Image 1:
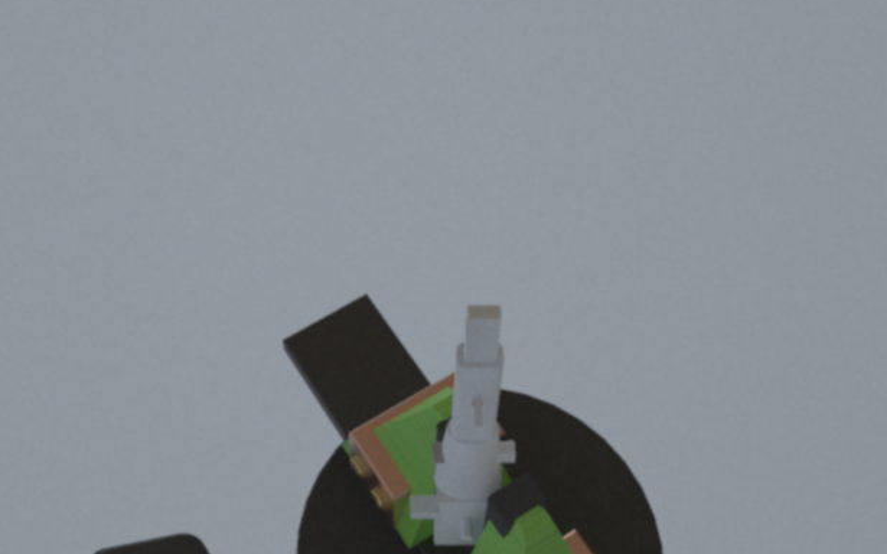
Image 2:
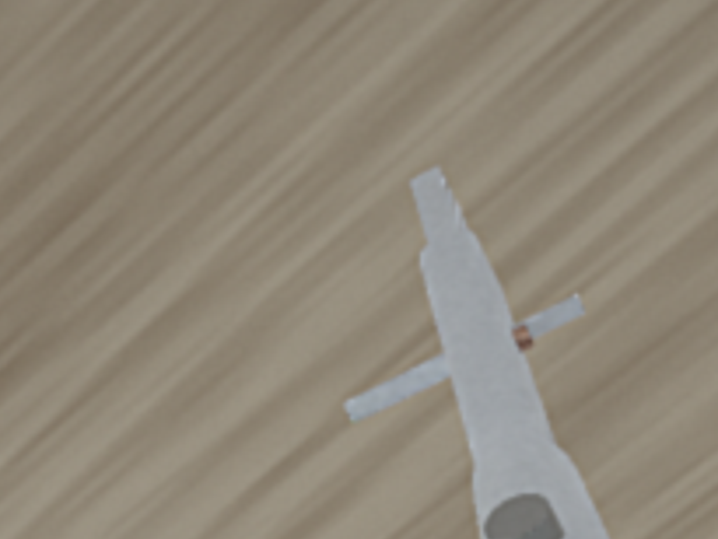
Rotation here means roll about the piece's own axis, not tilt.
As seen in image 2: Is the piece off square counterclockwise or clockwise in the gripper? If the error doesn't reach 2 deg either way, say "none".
counterclockwise
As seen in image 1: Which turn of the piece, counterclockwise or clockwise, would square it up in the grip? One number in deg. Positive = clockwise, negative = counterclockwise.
-32
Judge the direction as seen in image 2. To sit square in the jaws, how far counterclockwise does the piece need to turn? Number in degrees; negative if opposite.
-32
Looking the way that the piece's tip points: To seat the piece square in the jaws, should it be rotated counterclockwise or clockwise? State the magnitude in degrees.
clockwise, 32 deg
